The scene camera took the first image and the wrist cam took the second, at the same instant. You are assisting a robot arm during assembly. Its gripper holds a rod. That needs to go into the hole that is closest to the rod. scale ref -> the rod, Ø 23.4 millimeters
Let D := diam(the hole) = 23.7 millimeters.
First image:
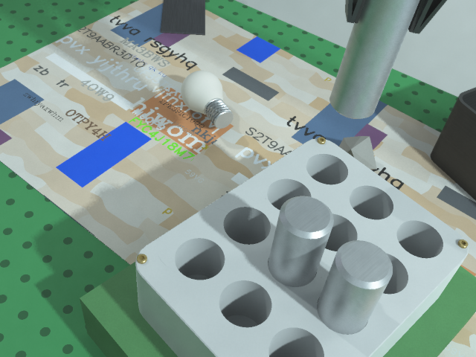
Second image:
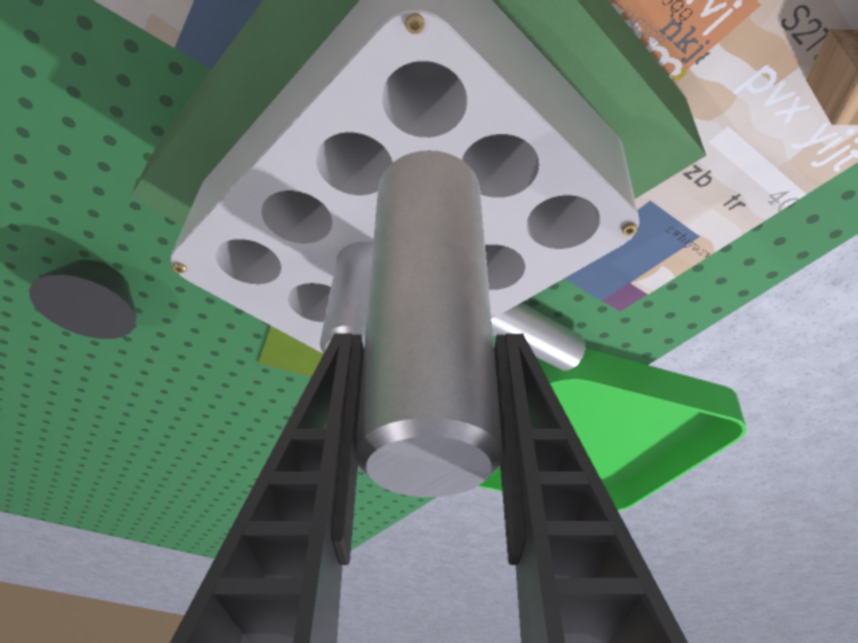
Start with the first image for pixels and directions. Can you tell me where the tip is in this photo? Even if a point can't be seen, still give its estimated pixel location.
(351, 106)
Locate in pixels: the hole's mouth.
(327, 168)
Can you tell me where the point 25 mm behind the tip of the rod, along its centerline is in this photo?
(366, 65)
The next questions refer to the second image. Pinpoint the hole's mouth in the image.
(424, 101)
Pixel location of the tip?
(428, 189)
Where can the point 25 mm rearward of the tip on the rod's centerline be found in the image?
(428, 264)
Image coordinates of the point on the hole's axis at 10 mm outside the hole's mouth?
(422, 122)
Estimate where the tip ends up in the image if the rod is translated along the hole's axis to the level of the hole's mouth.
(437, 88)
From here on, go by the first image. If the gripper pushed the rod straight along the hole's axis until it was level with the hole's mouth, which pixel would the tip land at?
(333, 164)
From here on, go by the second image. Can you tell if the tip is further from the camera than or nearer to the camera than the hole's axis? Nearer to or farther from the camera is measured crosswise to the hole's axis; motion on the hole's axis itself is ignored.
nearer
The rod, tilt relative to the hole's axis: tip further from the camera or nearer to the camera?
further
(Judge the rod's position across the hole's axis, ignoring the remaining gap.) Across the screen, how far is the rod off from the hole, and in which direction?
3.2 mm to the right
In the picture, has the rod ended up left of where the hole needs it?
No
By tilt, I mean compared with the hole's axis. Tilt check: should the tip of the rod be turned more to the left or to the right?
right
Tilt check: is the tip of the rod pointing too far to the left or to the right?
left
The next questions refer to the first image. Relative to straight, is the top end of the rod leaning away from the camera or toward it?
It leans 3 degrees away from the camera.
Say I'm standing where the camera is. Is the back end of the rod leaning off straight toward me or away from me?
Away
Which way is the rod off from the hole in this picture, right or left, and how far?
Right, 2.4 mm
